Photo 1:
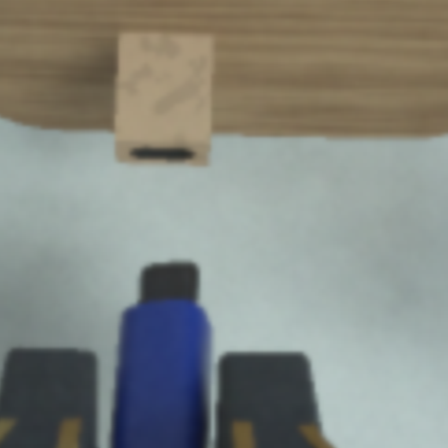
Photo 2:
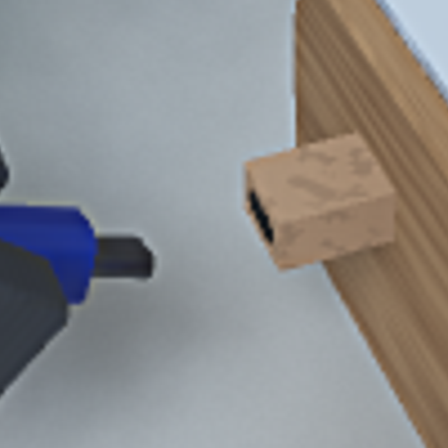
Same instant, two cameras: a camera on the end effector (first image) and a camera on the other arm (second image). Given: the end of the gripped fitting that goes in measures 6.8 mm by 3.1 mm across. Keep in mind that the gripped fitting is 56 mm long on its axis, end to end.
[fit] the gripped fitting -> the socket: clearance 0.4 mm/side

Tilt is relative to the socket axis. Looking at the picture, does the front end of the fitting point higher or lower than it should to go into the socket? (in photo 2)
lower

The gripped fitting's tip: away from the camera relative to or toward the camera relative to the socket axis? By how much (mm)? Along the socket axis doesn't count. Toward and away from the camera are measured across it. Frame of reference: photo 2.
Toward, 0.8 mm

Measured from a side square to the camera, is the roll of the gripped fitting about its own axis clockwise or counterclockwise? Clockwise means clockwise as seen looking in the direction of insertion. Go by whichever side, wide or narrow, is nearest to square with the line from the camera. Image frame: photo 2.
Clockwise

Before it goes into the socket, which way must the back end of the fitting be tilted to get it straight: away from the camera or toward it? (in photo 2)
The back end must be tilted 14.0° away from the camera.

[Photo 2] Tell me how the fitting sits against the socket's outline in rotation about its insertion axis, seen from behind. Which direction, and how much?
Counterclockwise, 15.6 degrees

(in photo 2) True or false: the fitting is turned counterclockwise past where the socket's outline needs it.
True

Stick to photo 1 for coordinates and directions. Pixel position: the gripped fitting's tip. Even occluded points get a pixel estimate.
x=170, y=269

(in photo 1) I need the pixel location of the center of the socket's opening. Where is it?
x=162, y=153

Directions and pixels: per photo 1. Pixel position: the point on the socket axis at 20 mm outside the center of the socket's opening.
x=157, y=322

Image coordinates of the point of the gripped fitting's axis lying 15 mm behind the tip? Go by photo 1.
x=163, y=384

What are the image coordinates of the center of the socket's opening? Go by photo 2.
x=261, y=216

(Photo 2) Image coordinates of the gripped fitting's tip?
x=143, y=257

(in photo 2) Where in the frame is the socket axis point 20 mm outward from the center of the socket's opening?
x=84, y=264

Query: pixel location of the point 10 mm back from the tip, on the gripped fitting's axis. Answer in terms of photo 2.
x=54, y=254

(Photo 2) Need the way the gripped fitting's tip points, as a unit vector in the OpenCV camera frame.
[0.85, 0.04, 0.52]

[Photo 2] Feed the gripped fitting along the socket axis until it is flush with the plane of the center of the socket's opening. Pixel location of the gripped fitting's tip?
x=265, y=224

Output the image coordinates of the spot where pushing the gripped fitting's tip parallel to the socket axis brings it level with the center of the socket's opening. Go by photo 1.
x=173, y=154
